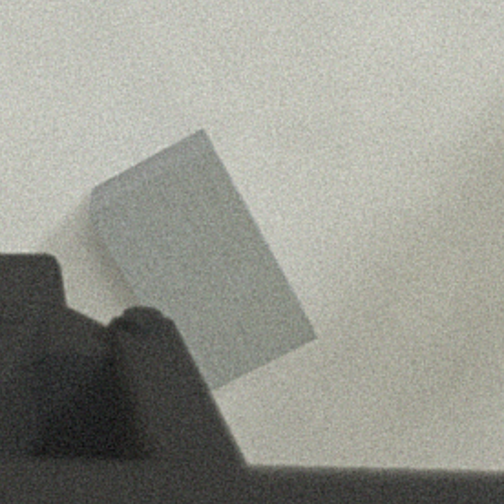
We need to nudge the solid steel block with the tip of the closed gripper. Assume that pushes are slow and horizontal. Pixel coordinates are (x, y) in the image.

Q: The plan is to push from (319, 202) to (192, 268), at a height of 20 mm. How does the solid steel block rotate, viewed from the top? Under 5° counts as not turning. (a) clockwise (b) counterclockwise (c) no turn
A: c
